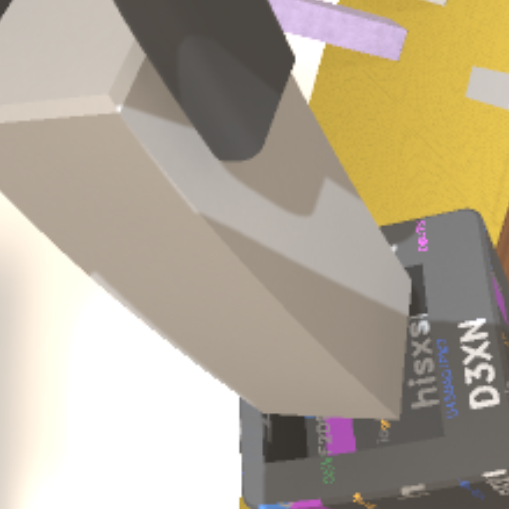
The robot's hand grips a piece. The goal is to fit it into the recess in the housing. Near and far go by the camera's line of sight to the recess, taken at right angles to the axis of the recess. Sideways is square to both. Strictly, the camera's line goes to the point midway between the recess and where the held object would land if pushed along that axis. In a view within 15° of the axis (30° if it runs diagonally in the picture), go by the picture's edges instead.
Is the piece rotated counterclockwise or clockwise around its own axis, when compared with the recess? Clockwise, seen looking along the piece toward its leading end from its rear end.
Clockwise
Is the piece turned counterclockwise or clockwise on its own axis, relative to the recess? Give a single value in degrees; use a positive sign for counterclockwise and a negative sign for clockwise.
-11.0
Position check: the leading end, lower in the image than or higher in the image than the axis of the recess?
Higher
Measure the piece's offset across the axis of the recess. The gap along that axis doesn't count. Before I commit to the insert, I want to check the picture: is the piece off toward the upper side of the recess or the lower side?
It's off toward the upper side in the picture.
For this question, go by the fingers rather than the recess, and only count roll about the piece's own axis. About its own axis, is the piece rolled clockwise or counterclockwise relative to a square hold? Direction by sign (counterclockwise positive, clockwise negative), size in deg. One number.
+3.1
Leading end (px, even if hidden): (339, 349)
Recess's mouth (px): (343, 362)
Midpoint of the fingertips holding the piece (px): (147, 120)
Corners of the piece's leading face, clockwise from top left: (291, 290), (407, 289), (396, 415), (272, 409)
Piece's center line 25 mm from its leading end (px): (262, 267)
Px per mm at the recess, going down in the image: 6.5
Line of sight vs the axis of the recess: 31.3°
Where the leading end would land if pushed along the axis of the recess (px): (345, 355)
